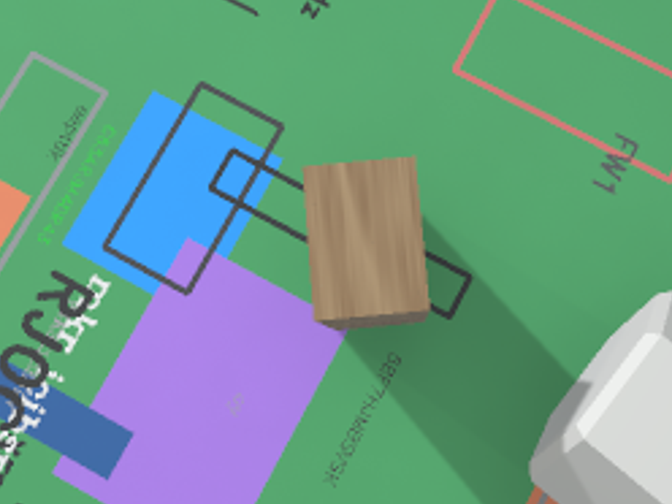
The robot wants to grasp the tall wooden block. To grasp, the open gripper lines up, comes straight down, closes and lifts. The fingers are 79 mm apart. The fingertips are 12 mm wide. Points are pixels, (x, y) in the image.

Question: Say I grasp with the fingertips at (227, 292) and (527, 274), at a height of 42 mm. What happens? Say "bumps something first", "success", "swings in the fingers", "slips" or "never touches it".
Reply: success
